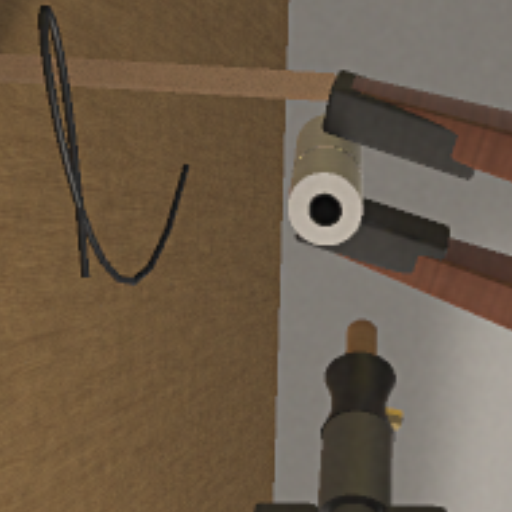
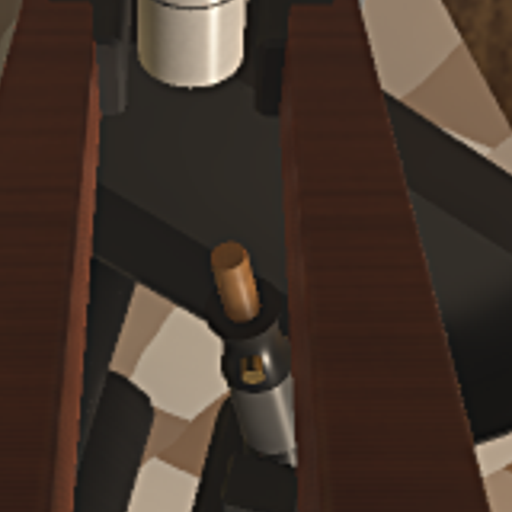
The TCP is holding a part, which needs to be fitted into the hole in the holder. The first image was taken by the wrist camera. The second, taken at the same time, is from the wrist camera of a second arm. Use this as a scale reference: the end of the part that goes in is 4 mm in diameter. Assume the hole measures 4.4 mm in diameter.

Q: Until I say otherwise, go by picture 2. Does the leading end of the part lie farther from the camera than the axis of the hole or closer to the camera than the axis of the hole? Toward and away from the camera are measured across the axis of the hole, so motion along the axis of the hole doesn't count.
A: Closer
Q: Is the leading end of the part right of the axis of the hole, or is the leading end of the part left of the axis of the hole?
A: Right
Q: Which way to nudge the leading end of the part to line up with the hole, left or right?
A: Left
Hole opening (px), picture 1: (325, 210)
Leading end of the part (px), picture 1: (362, 331)
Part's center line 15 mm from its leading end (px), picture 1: (358, 414)
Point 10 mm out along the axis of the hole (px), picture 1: (322, 240)
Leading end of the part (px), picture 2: (228, 255)
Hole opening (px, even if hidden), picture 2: (190, 51)
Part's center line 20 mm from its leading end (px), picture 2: (259, 367)
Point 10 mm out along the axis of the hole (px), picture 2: (189, 121)
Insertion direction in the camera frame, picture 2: [0.01, -0.79, -0.61]
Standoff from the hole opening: 23.6 mm
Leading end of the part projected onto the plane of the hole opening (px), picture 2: (234, 98)
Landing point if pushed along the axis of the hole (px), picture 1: (363, 250)
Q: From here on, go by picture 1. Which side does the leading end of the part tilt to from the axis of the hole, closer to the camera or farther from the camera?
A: Closer
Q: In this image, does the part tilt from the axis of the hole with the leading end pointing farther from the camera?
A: No
